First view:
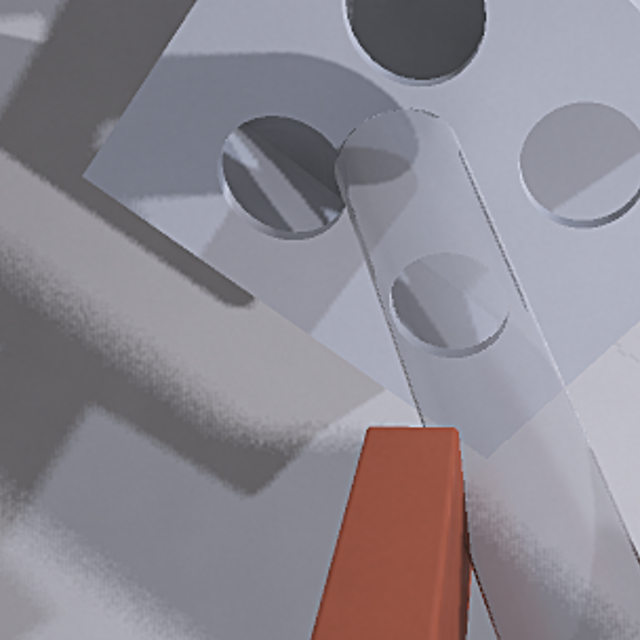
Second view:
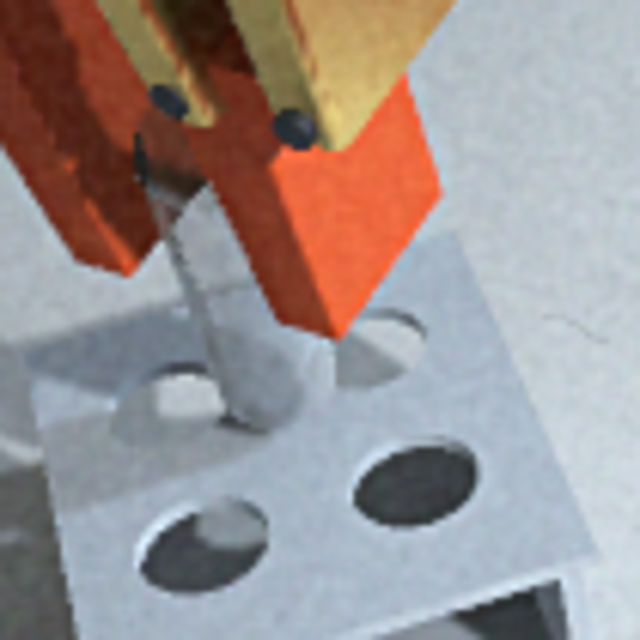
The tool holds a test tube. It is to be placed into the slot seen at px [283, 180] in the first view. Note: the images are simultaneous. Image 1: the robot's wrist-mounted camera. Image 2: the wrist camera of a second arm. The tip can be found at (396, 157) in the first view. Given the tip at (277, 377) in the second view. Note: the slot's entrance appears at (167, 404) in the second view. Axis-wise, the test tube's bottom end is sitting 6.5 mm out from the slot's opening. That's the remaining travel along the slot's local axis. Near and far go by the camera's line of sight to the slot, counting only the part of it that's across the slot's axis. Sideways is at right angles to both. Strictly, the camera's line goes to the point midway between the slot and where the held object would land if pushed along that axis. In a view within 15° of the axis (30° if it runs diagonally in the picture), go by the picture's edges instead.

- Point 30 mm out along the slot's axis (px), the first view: (234, 288)
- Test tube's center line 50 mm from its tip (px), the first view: (520, 475)
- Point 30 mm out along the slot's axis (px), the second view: (117, 245)
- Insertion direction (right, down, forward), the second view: [0.09, 0.78, 0.62]
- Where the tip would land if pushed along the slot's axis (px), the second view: (285, 410)
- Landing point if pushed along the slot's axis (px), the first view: (401, 137)
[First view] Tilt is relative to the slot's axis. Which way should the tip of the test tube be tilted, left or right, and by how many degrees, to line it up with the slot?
Right, 27 degrees
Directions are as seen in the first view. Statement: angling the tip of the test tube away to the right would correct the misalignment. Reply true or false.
true
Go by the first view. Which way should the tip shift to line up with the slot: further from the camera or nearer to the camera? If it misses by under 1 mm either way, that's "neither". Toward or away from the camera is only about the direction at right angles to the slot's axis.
Further
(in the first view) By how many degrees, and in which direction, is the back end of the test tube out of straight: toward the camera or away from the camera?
10°, away from the camera
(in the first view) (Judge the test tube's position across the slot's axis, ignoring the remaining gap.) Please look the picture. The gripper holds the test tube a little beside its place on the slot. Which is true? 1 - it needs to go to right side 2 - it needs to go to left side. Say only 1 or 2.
2
